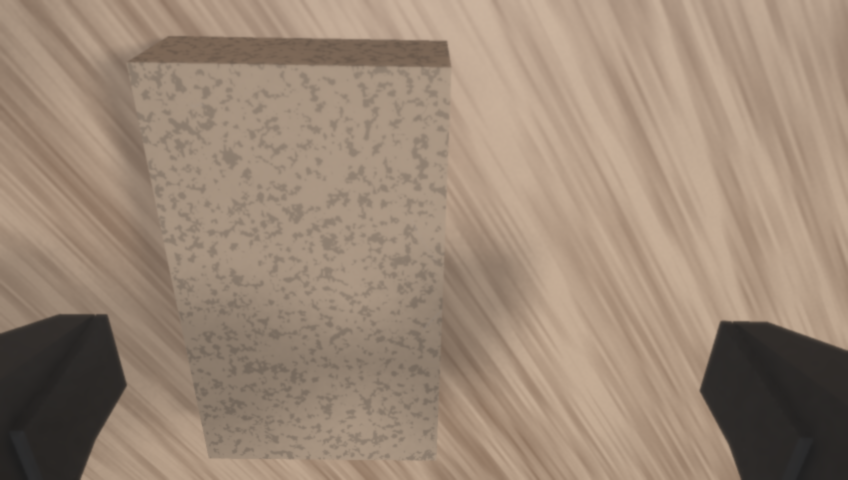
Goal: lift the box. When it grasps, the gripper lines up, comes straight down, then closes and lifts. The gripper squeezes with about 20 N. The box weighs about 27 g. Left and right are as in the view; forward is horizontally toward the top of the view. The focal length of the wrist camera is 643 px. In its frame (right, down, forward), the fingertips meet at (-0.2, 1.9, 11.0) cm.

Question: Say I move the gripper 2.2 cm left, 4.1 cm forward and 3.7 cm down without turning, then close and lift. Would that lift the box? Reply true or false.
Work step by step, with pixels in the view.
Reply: Open fingertips: (30, 51) and (562, 60)
Their height above the table: 0.6 cm
Way in: clear.
The fingers overlap it by 1.4 cm from their tips.
Width at the pads: 5.4 cm
Once gripped, the pads press on it head-on.
Weight: about 27 g
Center of mass: (316, 270), 4.5 cm horizontally from the middle of where it's gripped
The pads can hold that.
Answer: true

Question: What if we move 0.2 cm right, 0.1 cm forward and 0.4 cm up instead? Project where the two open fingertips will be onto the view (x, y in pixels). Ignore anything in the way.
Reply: (119, 361) and (727, 367)

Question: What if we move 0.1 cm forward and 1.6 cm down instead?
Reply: (148, 291) and (675, 297)

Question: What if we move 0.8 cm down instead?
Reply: (136, 321) and (691, 327)
